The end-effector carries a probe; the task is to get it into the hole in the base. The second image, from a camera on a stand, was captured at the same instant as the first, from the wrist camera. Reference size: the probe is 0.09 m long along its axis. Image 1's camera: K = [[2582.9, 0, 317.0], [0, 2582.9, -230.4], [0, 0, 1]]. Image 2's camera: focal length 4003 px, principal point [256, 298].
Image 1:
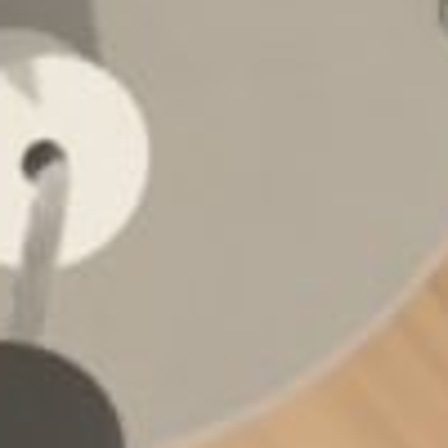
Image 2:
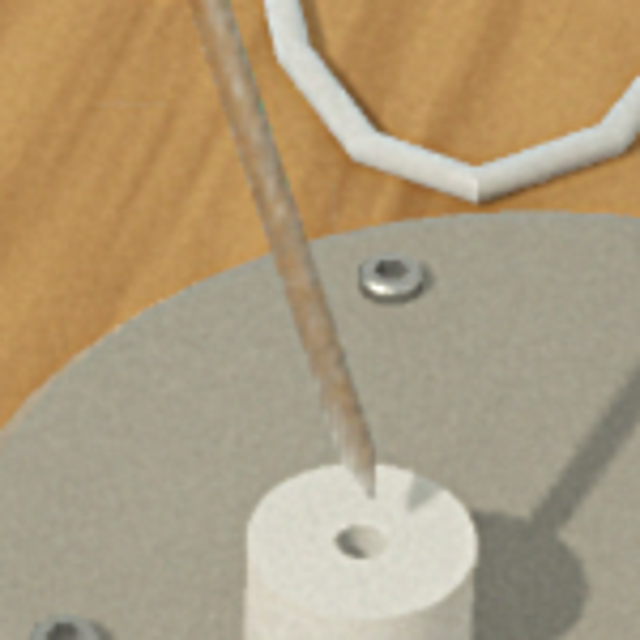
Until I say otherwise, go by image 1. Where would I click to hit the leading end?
[57, 163]
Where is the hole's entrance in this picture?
[44, 162]
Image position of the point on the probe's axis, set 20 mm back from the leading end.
[30, 311]
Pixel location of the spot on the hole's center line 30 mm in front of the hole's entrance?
[204, 305]
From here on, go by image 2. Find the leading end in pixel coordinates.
[372, 498]
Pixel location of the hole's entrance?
[361, 539]
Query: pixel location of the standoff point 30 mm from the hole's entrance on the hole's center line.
[376, 94]
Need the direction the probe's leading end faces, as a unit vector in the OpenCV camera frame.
[0.28, 0.84, 0.45]
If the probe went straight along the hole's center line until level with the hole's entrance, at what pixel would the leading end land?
[370, 535]
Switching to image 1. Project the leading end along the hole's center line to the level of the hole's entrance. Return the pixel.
[45, 152]
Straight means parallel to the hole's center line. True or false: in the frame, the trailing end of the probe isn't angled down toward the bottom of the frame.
False
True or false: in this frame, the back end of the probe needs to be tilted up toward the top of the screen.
True
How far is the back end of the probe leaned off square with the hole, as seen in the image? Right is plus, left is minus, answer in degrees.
-18°
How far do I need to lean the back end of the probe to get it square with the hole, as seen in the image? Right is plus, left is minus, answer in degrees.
18°
